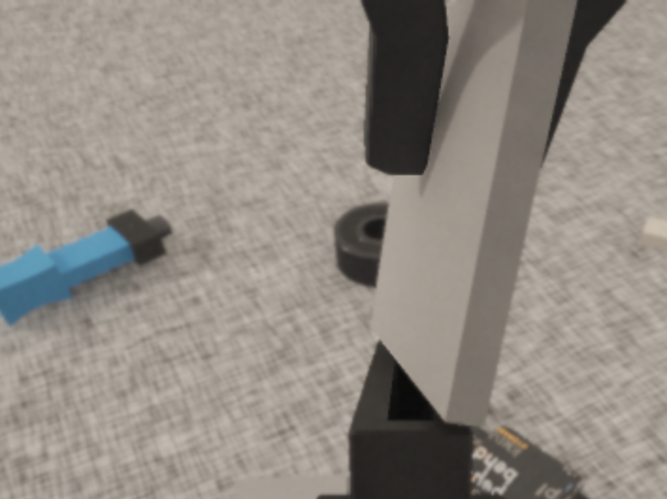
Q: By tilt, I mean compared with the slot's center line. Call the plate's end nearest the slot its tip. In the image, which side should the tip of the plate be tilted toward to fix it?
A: Right
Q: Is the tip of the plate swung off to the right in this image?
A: No.
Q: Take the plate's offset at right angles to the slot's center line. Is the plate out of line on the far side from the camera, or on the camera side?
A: On the camera side, 5.2 mm.
